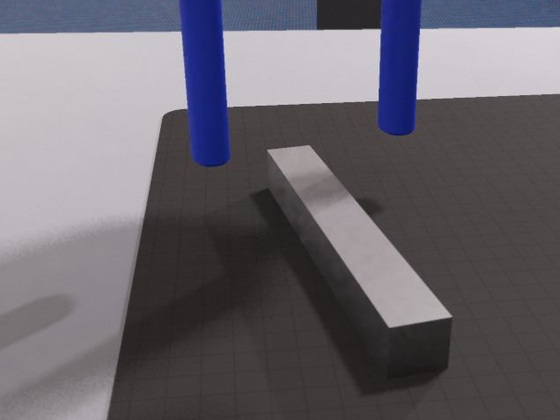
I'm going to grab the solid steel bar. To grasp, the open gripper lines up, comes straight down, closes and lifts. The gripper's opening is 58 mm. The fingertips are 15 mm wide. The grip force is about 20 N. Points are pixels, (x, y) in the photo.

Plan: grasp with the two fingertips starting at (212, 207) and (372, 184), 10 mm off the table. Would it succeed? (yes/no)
yes
